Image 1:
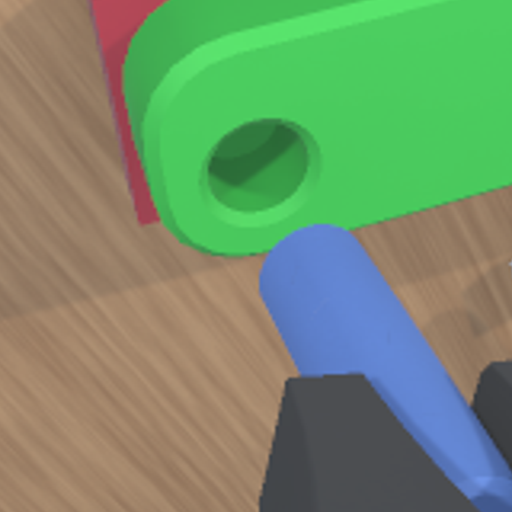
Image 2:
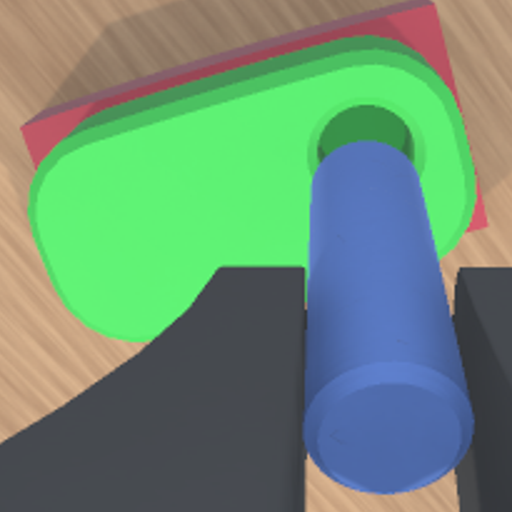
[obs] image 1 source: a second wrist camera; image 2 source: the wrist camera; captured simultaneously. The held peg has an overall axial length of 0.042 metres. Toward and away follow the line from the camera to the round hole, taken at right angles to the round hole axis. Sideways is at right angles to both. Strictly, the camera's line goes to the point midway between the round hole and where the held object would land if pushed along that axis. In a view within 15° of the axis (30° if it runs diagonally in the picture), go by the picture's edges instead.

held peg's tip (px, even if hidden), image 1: (309, 268)
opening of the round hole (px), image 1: (261, 174)
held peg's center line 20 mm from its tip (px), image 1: (373, 378)
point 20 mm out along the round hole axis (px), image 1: (309, 278)
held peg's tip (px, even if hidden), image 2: (365, 188)
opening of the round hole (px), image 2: (366, 155)
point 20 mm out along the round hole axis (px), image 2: (375, 203)
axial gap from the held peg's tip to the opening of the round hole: 17 mm
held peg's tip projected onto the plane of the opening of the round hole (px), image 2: (359, 148)
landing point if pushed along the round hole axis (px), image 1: (267, 180)
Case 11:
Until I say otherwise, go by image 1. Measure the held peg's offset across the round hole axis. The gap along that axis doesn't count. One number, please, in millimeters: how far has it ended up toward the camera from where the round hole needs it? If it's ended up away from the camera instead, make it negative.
-1 mm
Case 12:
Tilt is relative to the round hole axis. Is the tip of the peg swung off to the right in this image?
No.
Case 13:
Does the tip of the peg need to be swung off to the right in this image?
Yes.
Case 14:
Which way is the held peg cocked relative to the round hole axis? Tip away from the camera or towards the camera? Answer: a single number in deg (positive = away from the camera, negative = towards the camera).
+6
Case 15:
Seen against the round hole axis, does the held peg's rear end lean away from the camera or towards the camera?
towards
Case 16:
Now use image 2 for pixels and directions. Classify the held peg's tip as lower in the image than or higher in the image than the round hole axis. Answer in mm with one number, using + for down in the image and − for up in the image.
-1
